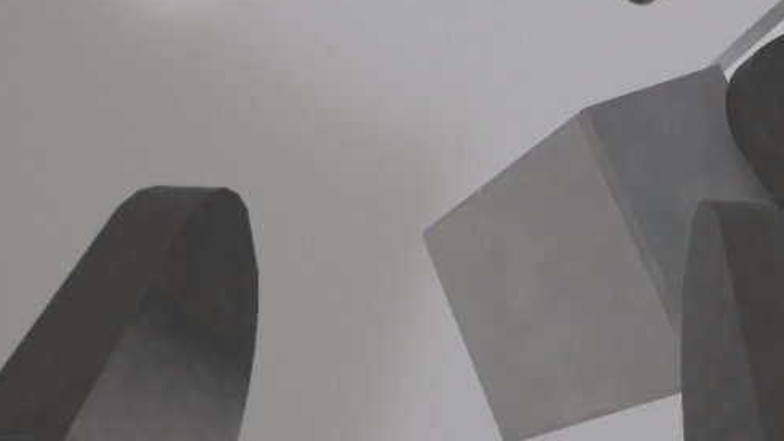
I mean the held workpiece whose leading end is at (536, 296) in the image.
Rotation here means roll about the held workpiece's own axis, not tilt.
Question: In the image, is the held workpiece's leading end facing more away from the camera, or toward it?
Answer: toward
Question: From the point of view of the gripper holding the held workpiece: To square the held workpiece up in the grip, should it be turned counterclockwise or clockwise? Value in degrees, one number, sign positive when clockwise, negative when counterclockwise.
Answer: +6.2
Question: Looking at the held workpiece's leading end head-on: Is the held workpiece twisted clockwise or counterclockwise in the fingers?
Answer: clockwise
